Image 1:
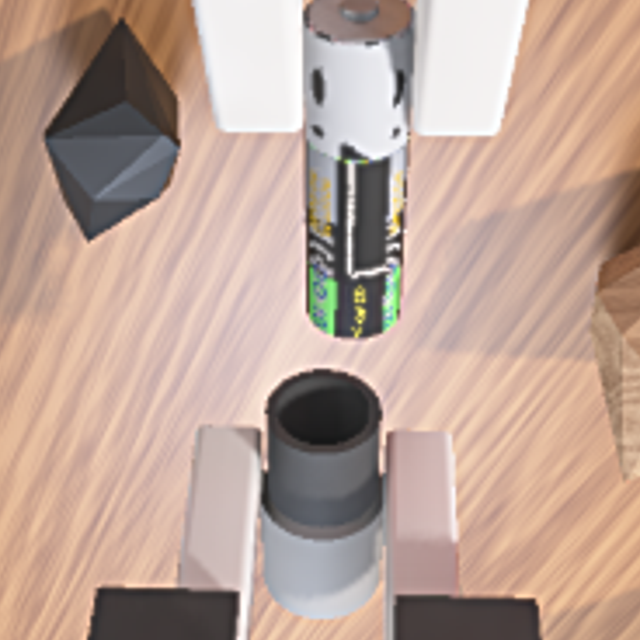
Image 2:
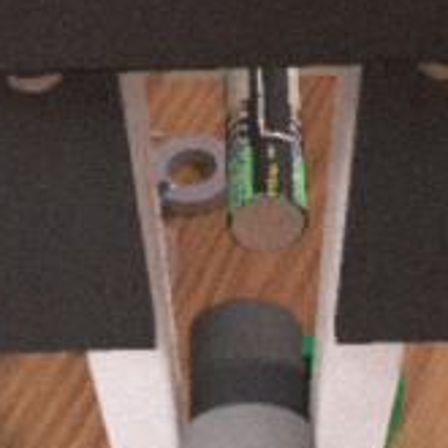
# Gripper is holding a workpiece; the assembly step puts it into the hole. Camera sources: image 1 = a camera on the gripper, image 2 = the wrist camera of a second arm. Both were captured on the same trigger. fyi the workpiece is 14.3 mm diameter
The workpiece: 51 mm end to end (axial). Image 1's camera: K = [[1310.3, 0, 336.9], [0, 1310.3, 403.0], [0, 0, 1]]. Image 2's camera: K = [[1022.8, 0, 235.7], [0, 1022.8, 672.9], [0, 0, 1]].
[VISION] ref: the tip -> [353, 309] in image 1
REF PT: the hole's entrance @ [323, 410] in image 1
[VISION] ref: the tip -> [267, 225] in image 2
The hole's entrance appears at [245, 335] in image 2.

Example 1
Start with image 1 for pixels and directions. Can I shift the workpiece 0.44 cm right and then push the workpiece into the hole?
Not yet. That move goes the wrong way. Move the workpiece 0.44 cm left. Then slide it straight in.
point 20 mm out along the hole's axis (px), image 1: [324, 321]
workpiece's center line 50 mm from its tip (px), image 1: [359, 13]
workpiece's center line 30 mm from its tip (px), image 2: [262, 92]
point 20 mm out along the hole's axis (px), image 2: [243, 238]
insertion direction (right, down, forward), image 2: [0.02, 0.95, -0.30]
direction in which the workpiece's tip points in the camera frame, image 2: [0.02, 0.95, -0.30]
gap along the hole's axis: 2.27 cm
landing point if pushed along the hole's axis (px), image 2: [271, 334]
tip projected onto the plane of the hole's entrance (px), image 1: [350, 410]
